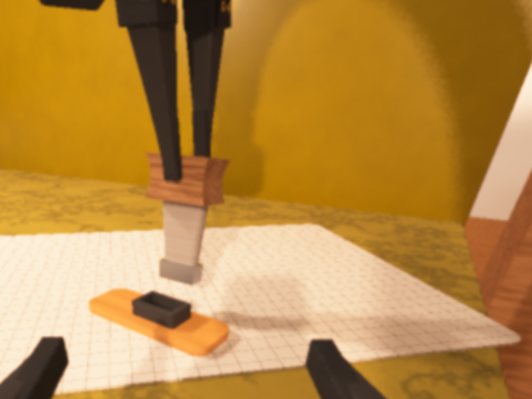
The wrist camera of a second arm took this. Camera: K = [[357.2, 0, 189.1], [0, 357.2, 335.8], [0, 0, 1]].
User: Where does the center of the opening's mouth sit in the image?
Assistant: [161, 301]
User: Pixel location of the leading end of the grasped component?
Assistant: [180, 279]
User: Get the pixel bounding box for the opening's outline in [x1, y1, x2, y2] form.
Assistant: [139, 293, 183, 311]
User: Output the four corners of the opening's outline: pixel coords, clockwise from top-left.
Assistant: [139, 299], [152, 293], [183, 303], [171, 311]
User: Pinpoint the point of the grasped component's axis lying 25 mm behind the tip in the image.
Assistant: [182, 243]
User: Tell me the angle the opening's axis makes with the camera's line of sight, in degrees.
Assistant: 63.6
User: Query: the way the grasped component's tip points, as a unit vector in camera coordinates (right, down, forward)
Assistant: [-0.08, 0.89, 0.44]
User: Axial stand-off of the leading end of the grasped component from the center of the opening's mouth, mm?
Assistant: 9.9 mm
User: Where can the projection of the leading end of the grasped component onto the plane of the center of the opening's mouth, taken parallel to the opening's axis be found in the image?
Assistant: [180, 292]
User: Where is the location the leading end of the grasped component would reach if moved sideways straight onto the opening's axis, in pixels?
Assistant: [160, 288]
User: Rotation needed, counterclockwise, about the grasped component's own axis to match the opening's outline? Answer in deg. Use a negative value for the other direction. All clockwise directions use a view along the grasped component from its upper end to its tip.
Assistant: -5.9
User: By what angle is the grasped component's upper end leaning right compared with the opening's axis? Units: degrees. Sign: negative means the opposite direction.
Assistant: 4.2
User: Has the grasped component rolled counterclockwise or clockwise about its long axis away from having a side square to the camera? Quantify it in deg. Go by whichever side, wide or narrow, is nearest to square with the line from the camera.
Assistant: 30.1° clockwise
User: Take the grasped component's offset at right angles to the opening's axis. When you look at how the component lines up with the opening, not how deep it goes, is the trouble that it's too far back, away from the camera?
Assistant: Yes
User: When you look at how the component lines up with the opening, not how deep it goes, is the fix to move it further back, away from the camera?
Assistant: No
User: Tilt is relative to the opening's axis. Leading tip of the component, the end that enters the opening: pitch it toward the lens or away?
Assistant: Away
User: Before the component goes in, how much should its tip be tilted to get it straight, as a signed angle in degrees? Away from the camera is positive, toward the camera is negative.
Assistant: +5.5°
